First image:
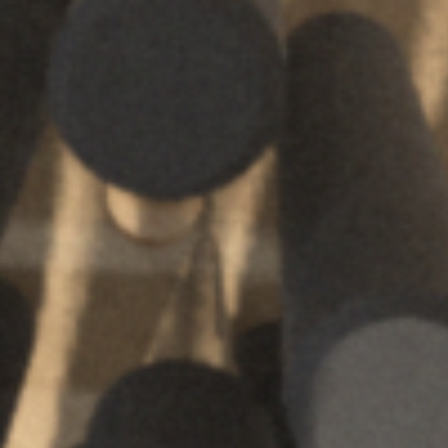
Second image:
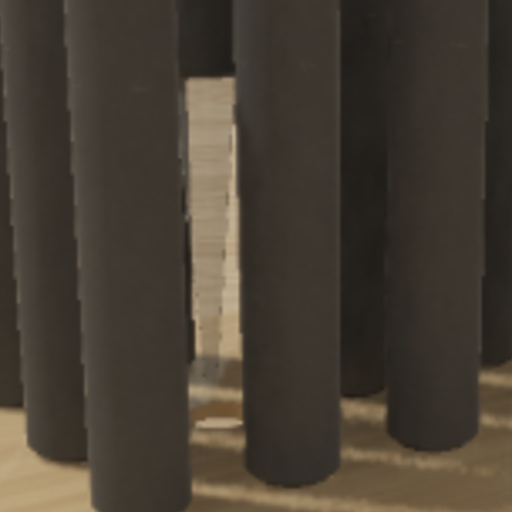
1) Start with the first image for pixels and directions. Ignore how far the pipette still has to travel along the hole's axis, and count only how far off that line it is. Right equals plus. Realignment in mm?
-4 mm

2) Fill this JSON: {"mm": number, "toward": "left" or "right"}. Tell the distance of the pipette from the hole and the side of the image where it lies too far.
{"mm": 4, "toward": "right"}
